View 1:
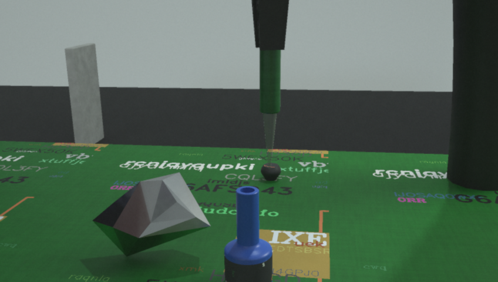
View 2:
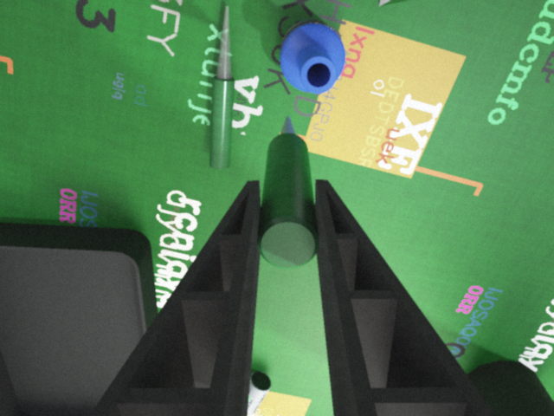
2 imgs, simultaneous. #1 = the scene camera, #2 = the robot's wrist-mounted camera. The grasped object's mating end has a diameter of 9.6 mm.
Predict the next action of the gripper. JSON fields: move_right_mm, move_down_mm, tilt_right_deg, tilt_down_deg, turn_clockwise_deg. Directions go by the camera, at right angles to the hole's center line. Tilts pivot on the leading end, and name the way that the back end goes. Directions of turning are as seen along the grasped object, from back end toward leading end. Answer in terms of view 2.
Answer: {"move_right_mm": 14.2, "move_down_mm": -14.4, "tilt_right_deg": 0, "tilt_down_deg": 0, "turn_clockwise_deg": 0}
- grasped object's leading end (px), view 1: x=269, y=168
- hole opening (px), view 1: x=247, y=190
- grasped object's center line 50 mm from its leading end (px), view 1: x=269, y=98
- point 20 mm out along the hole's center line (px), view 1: x=246, y=164
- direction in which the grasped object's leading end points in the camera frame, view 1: [0.01, 0.96, 0.28]
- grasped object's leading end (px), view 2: x=287, y=118
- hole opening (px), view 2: x=318, y=75
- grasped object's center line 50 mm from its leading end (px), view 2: x=287, y=161
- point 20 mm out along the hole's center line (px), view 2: x=321, y=84
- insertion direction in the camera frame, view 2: [0.02, -0.46, 0.89]
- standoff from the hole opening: 21.4 mm
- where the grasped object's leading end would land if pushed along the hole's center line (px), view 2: x=287, y=106
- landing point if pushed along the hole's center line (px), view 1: x=269, y=196
